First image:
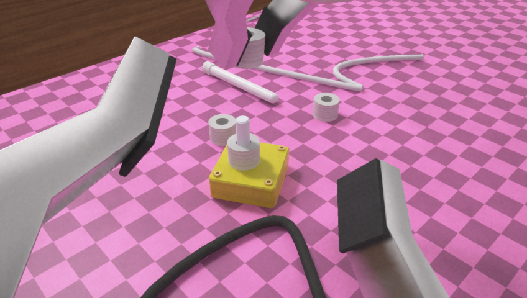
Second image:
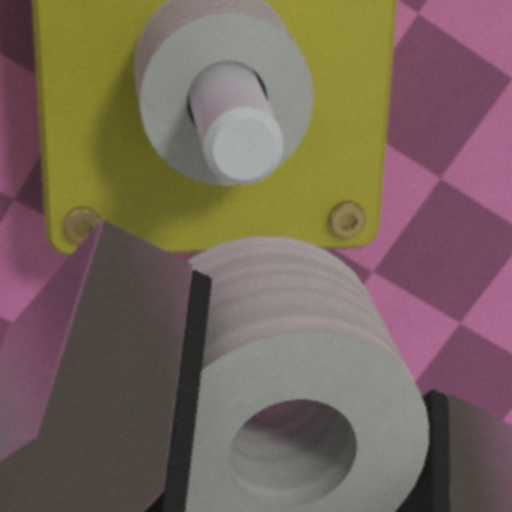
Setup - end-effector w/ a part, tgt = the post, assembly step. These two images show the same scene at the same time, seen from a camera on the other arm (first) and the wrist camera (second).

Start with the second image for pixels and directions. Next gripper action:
Tilt the part's rear end 4° nearer to the camera, pivoting on its leading end. Shift the part 5.2 mm to the right and 2.4 mm nearer to the camera. Then guide it straight on.
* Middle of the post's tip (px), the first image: (242, 118)
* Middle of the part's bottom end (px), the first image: (244, 61)
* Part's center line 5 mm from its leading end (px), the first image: (244, 53)
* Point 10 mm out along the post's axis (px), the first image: (242, 105)
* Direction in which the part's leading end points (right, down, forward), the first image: [-0.07, 0.82, 0.57]
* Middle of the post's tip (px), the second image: (244, 149)
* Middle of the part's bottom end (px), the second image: (255, 349)
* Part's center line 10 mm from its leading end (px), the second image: (276, 408)
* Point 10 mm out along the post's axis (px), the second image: (255, 178)
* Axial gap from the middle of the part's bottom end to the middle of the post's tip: 44.2 mm
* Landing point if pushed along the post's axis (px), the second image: (208, 181)
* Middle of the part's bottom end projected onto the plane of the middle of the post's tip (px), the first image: (246, 122)
